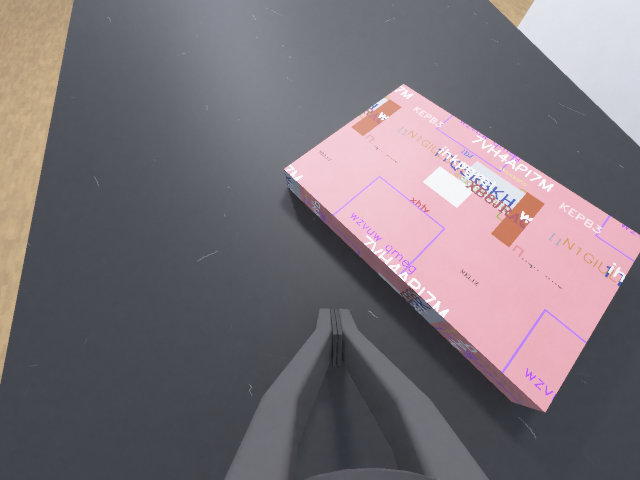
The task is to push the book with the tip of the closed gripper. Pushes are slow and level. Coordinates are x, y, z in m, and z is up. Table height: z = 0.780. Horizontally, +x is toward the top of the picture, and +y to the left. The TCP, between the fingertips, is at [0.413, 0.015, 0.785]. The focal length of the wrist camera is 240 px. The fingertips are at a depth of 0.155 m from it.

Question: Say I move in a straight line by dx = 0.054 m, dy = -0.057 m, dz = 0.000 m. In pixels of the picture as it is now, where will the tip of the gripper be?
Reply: [409, 244]

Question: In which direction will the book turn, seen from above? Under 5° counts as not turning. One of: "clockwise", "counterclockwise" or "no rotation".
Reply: no rotation

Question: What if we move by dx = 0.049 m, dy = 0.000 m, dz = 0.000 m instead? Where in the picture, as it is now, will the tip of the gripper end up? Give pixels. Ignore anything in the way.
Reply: [332, 251]

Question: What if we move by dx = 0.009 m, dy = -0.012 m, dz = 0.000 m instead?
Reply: [351, 307]
